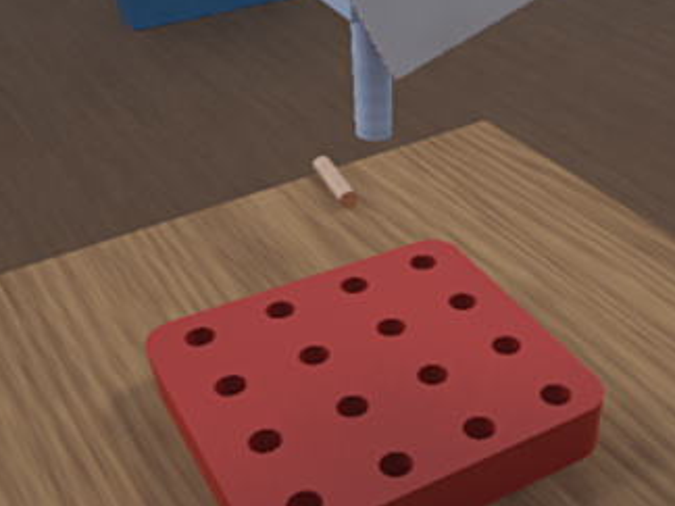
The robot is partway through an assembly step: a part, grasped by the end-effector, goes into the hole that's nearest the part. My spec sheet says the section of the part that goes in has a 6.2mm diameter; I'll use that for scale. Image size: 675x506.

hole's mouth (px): (396, 464)
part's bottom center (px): (374, 132)
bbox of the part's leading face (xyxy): [356, 124, 392, 140]
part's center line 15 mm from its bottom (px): (371, 45)
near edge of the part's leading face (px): (374, 140)
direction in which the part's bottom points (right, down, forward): [-0.06, 0.75, 0.66]
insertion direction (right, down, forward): [-0.03, 0.73, 0.68]
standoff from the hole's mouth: 84.4 mm
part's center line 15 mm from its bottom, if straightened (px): (367, 46)
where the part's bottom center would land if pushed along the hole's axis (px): (398, 461)
